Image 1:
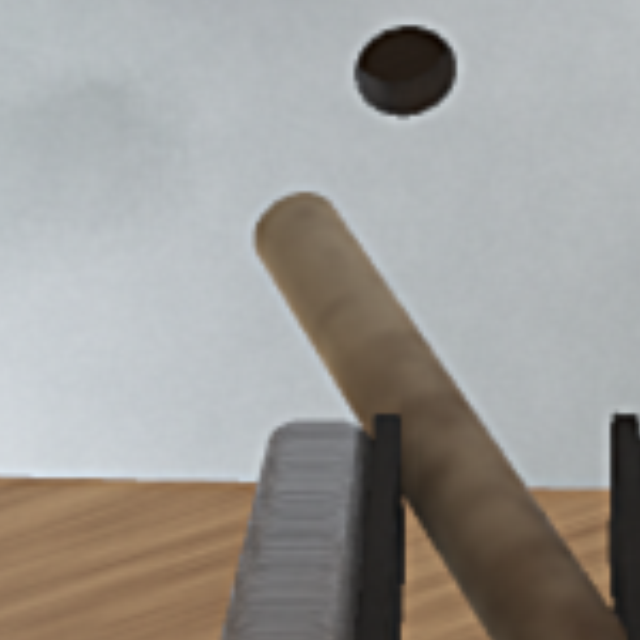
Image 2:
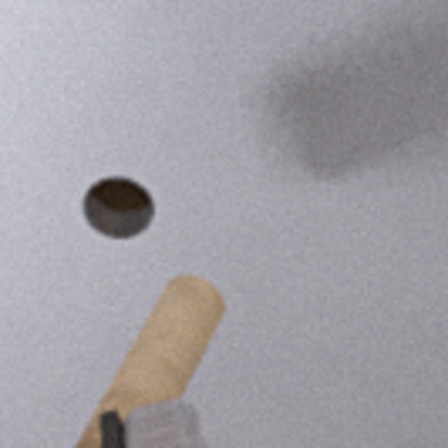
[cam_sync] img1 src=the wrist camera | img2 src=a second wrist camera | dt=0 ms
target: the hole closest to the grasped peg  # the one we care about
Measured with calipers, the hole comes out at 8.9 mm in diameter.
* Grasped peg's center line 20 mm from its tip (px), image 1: [389, 376]
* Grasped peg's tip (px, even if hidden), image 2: [196, 297]
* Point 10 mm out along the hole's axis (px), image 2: [109, 252]
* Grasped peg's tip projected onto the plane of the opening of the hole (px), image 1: [276, 83]
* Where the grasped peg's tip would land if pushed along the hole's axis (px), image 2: [206, 189]

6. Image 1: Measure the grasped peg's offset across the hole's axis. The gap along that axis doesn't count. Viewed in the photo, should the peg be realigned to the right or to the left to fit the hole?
Right

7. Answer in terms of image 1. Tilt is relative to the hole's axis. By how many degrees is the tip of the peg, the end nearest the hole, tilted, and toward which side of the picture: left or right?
15° to the left

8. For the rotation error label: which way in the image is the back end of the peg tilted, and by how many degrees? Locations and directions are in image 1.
Right, 15°

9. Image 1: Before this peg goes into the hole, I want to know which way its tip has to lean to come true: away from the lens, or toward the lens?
Away from the lens

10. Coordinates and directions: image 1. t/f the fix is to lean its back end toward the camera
true
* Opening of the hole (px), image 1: [405, 71]
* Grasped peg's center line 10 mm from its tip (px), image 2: [165, 355]
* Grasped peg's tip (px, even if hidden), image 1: [294, 227]
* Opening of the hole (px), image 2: [118, 208]
